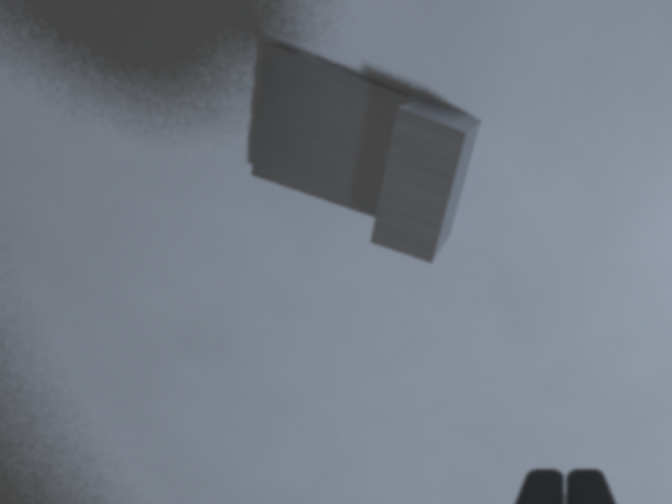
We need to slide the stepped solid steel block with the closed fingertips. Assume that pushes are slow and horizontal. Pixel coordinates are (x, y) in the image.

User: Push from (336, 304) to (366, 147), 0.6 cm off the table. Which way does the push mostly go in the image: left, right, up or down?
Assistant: up

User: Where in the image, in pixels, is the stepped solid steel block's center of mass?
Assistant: (390, 161)

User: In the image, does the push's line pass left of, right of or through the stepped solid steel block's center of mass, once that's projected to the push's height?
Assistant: Left of it

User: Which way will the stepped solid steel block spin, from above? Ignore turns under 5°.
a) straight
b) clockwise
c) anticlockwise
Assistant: b
